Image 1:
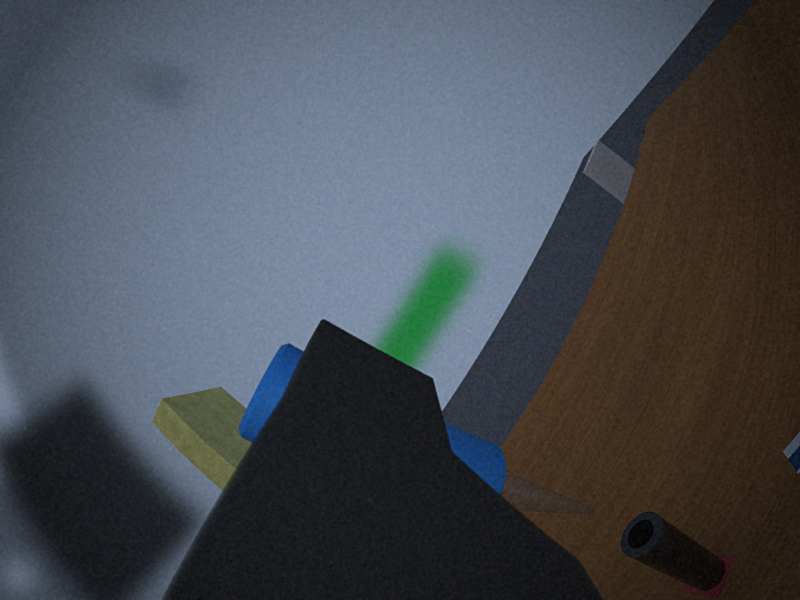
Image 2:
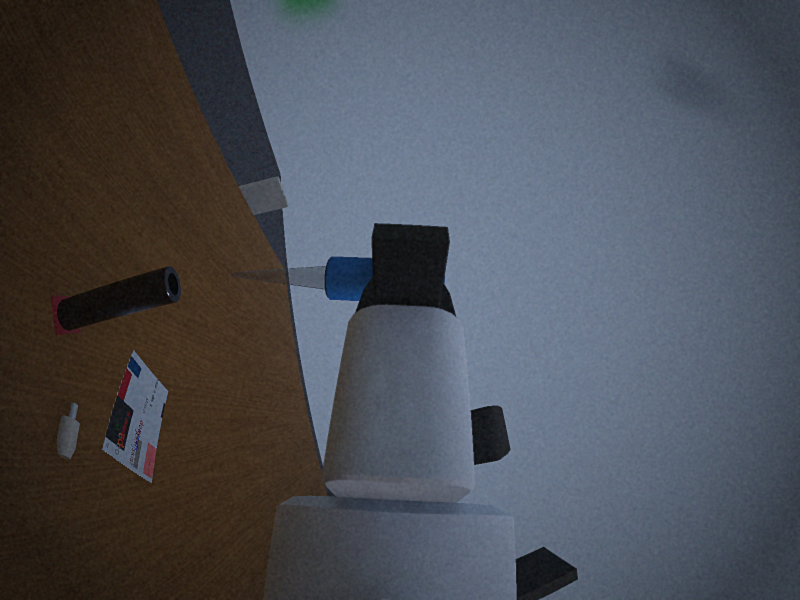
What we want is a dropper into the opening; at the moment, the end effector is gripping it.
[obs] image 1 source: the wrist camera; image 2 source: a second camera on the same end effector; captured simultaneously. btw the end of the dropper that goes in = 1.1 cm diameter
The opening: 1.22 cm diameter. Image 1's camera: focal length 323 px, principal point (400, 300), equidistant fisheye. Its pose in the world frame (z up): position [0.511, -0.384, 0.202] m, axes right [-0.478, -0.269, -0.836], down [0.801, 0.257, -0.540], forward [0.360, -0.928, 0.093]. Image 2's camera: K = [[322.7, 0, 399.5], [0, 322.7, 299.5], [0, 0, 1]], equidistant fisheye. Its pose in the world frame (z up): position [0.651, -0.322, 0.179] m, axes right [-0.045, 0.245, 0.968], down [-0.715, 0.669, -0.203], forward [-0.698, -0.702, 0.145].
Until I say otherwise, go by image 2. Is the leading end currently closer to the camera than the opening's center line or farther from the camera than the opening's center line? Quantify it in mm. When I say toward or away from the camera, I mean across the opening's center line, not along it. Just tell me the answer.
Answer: 3.3 mm closer

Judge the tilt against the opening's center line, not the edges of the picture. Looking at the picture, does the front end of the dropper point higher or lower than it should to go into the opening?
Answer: higher

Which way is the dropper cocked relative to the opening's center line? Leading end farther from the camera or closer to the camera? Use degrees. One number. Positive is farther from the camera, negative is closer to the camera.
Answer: 17

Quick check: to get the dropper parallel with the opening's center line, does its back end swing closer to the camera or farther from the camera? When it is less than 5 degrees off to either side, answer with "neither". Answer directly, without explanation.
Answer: Farther

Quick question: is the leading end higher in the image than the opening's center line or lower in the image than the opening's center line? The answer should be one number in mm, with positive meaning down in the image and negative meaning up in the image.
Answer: 2.4

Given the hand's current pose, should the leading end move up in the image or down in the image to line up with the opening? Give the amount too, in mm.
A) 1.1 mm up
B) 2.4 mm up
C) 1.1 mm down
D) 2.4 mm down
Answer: B

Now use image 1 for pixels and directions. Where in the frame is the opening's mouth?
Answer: (640, 533)

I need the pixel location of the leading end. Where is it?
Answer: (591, 510)

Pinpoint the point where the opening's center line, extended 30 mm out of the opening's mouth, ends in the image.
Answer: (598, 507)

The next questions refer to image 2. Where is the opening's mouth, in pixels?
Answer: (173, 284)

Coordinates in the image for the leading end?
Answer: (232, 274)

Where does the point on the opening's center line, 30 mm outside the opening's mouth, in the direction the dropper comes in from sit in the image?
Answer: (223, 271)

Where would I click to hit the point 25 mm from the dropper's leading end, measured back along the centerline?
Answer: (276, 276)

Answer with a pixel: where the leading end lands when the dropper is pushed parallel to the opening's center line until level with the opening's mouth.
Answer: (171, 289)

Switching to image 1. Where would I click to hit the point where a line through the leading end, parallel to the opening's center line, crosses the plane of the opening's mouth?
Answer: (642, 541)

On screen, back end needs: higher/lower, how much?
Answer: Higher, 10°

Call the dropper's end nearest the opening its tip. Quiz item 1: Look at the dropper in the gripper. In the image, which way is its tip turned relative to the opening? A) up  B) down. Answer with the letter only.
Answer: A

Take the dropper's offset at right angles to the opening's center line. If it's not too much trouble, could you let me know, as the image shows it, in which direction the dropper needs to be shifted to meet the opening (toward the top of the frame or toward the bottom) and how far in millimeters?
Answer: Toward the top of the frame, 2.0 mm

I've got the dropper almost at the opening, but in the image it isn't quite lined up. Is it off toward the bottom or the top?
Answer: bottom
